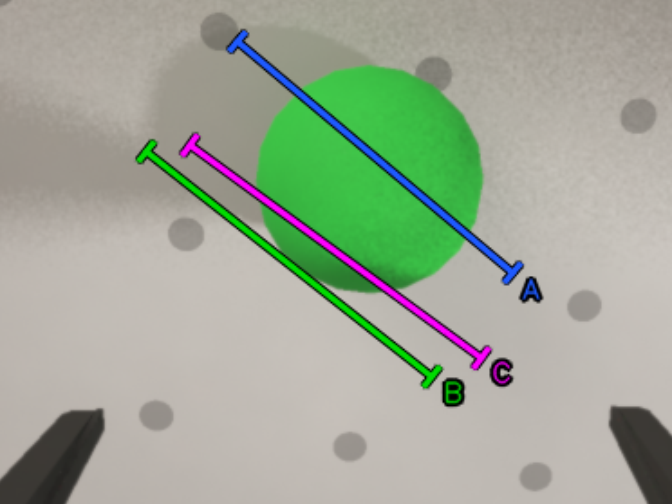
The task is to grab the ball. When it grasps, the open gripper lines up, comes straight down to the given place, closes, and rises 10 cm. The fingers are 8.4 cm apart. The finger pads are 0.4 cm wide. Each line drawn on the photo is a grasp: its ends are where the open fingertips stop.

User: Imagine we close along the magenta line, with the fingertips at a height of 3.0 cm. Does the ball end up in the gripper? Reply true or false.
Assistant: false
